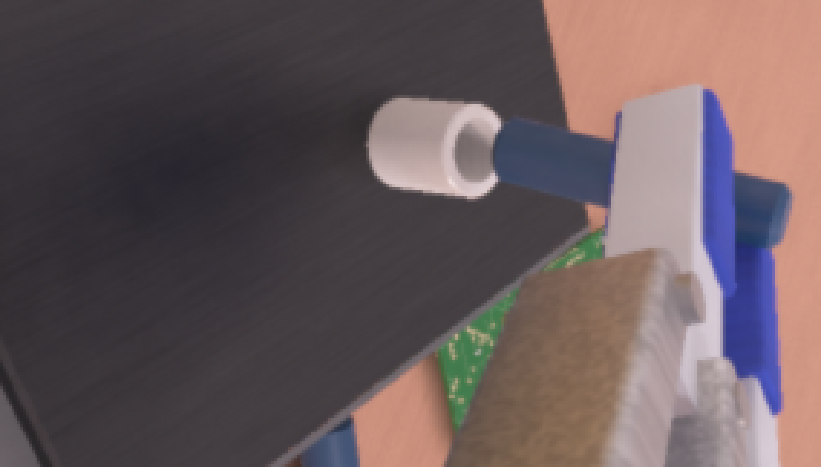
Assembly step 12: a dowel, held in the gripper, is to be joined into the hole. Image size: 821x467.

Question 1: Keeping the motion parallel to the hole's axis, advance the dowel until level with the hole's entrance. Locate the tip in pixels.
(461, 143)
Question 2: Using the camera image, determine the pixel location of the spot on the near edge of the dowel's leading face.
(492, 147)
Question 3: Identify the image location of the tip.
(501, 147)
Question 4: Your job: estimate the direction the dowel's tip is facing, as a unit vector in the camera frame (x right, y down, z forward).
[-0.95, -0.25, 0.19]
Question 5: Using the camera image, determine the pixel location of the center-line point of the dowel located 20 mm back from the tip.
(640, 182)
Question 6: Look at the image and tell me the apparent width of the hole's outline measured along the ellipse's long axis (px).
65
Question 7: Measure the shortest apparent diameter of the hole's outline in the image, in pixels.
45
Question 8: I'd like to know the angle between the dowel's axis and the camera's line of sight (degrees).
68
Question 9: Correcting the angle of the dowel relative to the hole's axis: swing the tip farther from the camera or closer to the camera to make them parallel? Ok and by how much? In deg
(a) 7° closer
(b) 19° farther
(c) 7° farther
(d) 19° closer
b
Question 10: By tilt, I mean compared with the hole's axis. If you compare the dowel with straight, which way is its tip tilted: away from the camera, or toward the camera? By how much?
Toward the camera, 19 degrees
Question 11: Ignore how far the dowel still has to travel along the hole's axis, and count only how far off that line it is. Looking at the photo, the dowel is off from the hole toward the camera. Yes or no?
Yes
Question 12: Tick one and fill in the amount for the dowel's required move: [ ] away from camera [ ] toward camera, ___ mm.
Away from camera, 3 mm
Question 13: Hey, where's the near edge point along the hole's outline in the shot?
(454, 148)
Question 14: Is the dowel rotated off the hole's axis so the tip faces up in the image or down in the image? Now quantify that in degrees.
8° up
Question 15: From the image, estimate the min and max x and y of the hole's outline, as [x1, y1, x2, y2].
[454, 118, 498, 183]
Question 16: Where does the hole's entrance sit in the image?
(476, 151)
